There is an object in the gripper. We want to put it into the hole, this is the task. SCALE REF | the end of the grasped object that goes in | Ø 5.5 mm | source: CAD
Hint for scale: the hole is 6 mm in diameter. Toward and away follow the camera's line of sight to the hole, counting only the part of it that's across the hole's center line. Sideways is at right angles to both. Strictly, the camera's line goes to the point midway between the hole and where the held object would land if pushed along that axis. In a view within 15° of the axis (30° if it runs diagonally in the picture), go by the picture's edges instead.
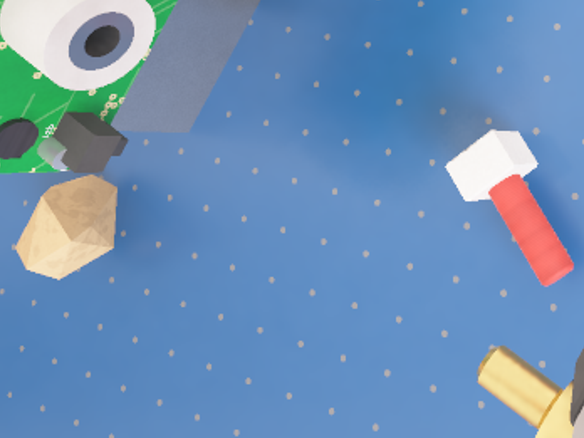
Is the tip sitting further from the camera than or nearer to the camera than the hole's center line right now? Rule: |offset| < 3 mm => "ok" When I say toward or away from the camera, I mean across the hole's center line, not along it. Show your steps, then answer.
Tip at [486, 360], hole at [102, 41]
Gap along the axis ≈ 86.0 mm
Pushed straight in, it lands at [78, 48]
Its miss has a component of 11.3 px nearer to the camera
Scale that way ≈ 4.71 px/mm
Offset = 11.3 / 4.71 = 2.4 mm
Answer: ok
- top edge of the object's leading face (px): [495, 347]
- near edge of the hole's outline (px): [91, 32]
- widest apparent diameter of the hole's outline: 40 px
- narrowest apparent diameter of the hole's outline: 27 px
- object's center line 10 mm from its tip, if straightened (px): [548, 408]
